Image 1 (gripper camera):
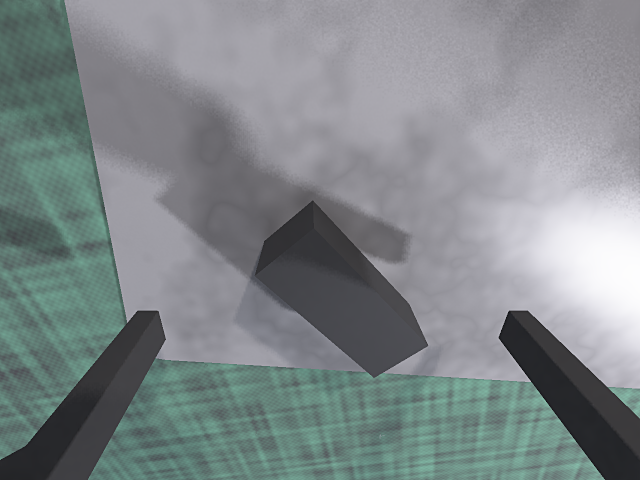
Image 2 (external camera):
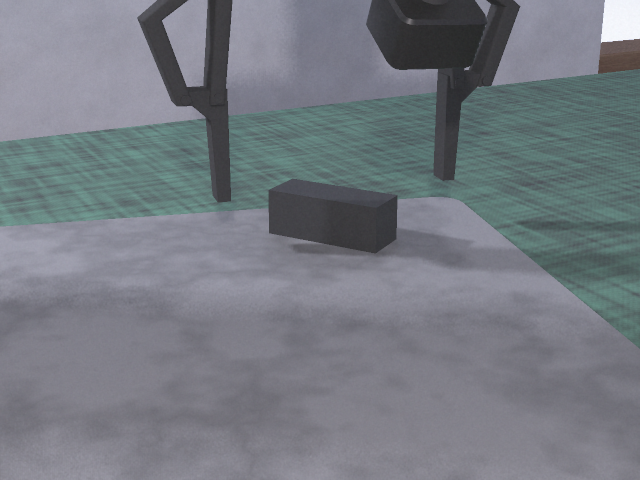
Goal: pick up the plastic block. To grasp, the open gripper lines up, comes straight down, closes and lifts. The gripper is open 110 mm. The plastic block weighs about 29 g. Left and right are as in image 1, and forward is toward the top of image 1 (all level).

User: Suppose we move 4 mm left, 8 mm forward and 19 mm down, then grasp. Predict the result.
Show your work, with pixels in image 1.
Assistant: Open fingertips: [168, 271] and [470, 273]
Their height above the table: 5 mm
Way in: clear.
The fingers overlap it by 17 mm from their tips.
Width at the pads: 31 mm
Once gripped, the pads press on it head-on.
Weight: about 29 g
Center of mass: [344, 292], 6 mm horizontally from the middle of where it's gripped
The pads can hold that.
Answer: It's held firmly, and lifts cleanly.

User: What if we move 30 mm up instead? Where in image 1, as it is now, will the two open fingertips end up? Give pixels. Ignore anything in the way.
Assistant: [106, 418] and [573, 411]

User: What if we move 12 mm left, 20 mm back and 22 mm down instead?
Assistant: [166, 326] and [432, 325]

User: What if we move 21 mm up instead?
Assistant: [128, 382] and [545, 377]

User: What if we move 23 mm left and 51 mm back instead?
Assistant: [131, 428] and [412, 424]
